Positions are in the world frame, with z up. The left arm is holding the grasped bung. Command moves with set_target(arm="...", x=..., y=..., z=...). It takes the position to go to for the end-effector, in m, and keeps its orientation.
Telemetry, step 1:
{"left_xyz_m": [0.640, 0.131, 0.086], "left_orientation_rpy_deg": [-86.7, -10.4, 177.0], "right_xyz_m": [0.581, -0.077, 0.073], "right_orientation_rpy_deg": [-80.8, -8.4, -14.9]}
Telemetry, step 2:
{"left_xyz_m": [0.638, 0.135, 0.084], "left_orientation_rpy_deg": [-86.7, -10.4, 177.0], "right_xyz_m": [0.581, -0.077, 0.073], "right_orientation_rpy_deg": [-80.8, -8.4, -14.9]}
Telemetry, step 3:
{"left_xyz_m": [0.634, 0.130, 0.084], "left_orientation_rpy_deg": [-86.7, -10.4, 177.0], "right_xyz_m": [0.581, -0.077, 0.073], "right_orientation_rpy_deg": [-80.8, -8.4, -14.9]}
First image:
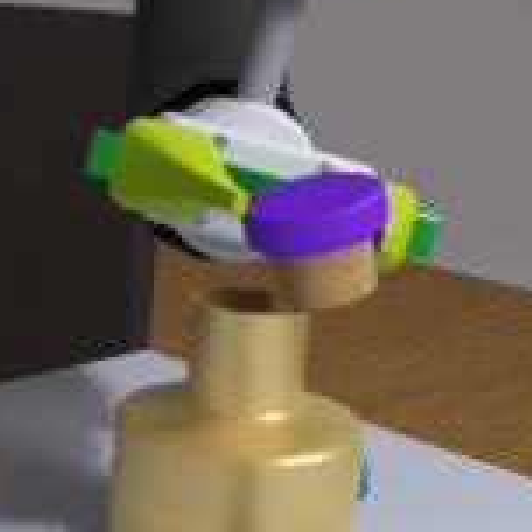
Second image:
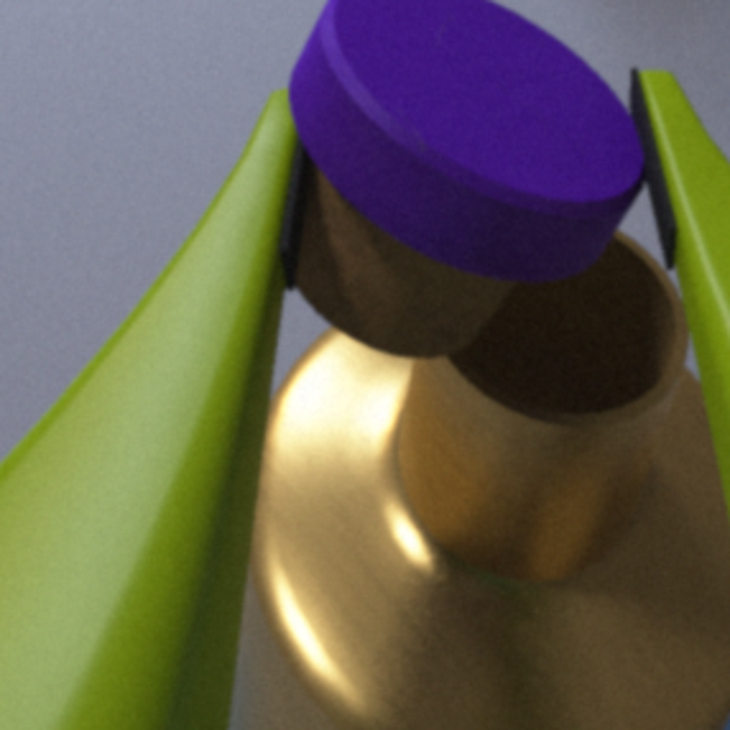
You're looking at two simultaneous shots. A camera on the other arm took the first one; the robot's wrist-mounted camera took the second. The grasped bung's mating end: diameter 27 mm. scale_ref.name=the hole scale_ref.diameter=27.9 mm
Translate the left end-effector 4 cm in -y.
set_target(arm="left", x=0.634, y=0.090, z=0.084)
